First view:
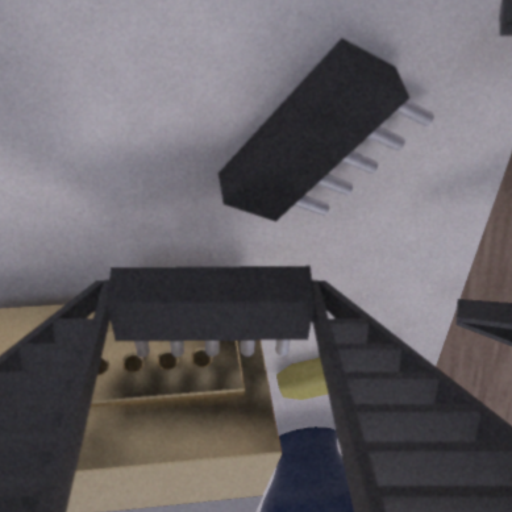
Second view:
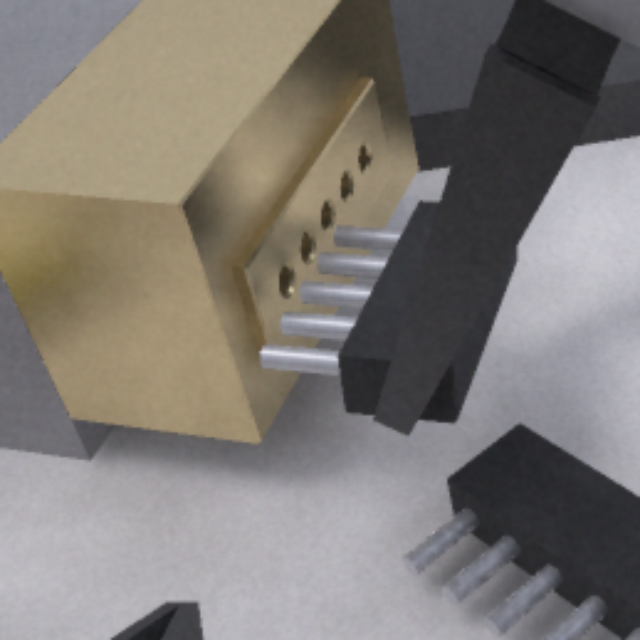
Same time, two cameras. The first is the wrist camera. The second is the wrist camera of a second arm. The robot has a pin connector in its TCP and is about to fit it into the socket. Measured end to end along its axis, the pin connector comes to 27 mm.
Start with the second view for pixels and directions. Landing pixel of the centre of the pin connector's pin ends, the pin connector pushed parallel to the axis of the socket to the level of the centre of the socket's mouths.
[280, 289]
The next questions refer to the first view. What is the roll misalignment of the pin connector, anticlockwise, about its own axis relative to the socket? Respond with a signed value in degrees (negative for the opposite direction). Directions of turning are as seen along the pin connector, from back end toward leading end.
-7
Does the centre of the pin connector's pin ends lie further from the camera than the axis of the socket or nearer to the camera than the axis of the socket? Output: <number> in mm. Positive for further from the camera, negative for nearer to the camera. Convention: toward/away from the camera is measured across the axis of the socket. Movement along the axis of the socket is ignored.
2.4
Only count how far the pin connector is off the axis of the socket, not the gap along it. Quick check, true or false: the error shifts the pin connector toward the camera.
False
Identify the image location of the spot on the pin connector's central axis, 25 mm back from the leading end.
[210, 288]
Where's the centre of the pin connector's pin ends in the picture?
[212, 350]
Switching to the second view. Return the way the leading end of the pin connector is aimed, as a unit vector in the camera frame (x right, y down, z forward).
[-0.98, -0.10, 0.14]
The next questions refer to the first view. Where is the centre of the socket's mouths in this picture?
[133, 362]
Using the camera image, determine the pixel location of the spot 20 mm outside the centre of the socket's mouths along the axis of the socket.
[131, 319]
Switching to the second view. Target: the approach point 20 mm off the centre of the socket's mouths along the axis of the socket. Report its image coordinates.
[454, 227]
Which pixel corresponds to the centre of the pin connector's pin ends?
[303, 292]
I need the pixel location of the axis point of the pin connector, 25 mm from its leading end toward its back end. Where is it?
[477, 307]
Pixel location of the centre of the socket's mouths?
[328, 216]
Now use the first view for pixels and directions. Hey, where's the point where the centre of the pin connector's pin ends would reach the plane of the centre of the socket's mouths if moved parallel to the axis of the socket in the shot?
[211, 357]
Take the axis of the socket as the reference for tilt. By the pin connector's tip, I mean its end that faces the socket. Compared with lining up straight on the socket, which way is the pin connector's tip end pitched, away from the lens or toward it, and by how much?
Toward the lens, 2°
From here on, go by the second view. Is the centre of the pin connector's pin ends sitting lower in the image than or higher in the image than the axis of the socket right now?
lower
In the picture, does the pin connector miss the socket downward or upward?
It misses downward in the picture.
